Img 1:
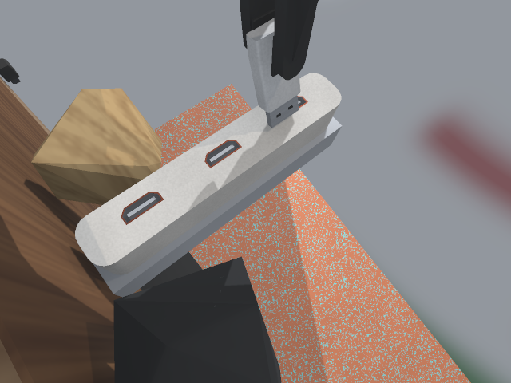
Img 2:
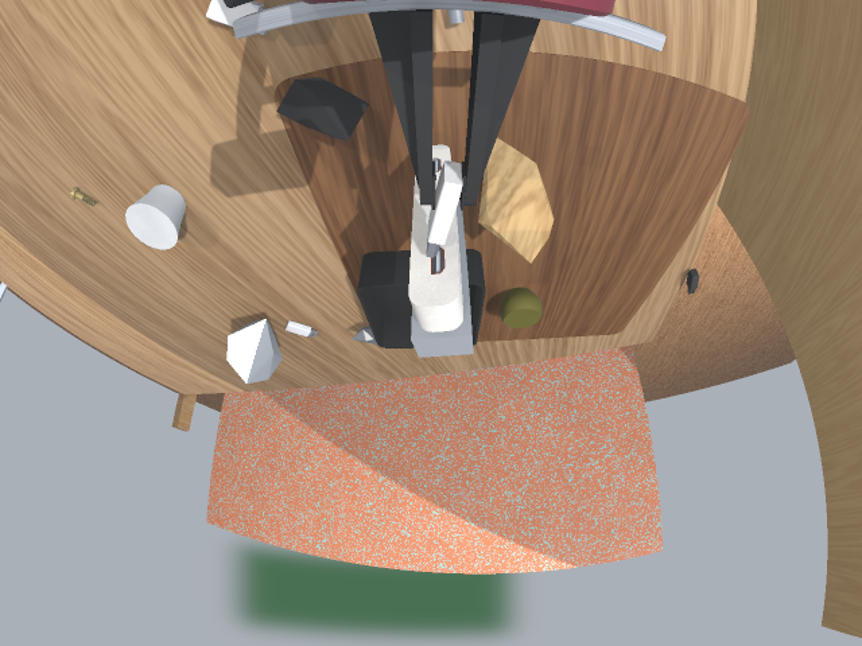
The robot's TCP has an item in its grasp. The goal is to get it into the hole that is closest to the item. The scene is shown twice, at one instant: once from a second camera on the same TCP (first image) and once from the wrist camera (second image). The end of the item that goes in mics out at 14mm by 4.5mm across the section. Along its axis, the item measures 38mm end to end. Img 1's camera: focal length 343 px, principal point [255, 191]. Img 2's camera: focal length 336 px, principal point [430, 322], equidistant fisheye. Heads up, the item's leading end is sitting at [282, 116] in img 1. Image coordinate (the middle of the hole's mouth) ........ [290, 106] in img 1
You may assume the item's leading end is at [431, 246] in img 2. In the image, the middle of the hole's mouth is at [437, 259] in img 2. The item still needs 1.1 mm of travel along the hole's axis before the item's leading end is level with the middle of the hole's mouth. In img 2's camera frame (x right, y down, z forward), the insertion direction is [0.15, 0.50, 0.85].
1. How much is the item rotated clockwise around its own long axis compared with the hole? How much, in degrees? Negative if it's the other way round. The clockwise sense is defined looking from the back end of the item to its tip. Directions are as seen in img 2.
2
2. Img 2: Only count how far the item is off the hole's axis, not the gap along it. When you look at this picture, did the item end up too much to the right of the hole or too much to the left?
left
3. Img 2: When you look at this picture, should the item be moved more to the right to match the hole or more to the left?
right
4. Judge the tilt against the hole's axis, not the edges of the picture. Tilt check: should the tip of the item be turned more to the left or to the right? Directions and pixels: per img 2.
right
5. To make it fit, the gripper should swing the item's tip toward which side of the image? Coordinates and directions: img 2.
Right
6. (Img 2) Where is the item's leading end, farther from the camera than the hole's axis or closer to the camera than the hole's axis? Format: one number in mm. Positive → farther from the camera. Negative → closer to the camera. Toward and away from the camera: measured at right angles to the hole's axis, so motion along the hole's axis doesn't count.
7.1
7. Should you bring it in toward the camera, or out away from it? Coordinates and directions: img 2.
In toward the camera
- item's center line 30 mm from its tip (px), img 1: [272, 49]
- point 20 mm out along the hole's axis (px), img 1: [300, 73]
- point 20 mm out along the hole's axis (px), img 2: [430, 224]
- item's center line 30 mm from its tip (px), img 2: [448, 189]
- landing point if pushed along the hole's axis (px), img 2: [432, 248]
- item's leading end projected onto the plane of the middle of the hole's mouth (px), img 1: [281, 118]
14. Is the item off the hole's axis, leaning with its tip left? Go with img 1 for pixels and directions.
no
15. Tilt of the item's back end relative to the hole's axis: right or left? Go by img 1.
left
